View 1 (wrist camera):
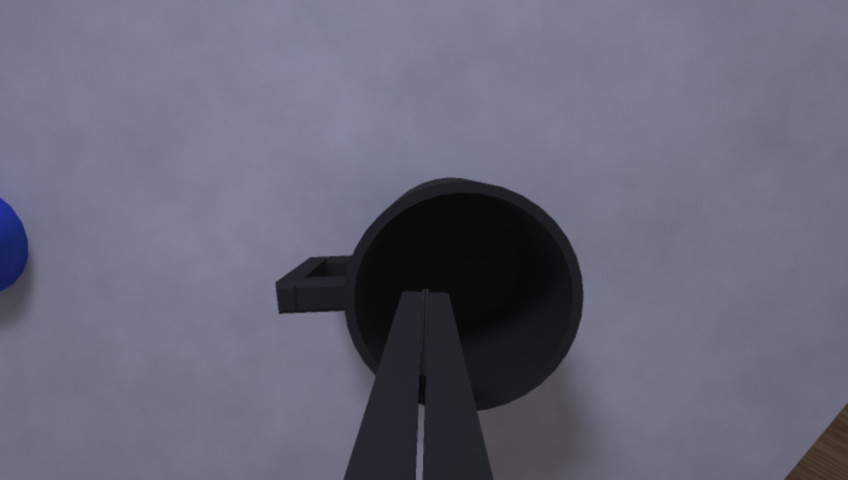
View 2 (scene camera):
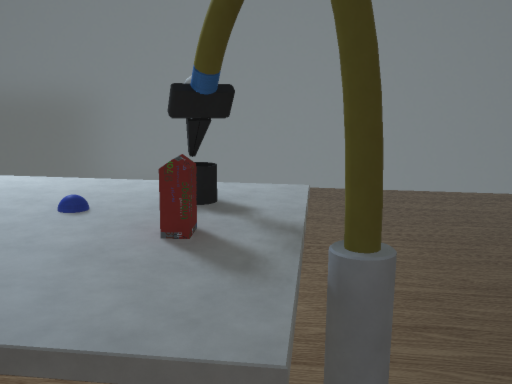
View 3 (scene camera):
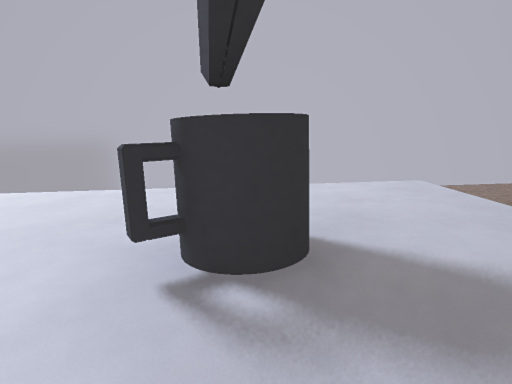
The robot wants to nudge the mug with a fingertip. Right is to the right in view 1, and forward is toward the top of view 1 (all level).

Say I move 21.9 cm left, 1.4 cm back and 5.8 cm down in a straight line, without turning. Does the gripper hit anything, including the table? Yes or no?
No
